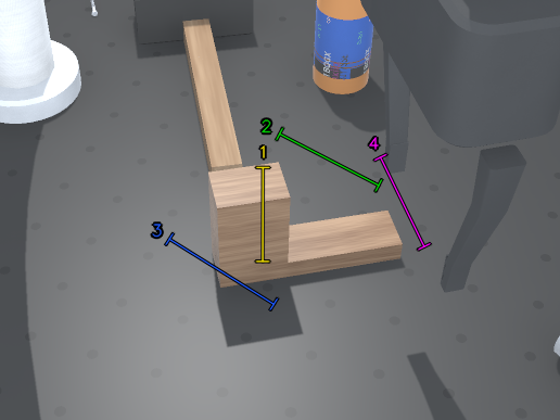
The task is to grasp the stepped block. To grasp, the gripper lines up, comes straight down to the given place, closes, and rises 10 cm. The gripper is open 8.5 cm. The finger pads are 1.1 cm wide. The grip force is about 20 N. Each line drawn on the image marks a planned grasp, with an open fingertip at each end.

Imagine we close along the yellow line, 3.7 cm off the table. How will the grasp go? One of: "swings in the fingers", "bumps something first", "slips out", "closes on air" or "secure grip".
secure grip
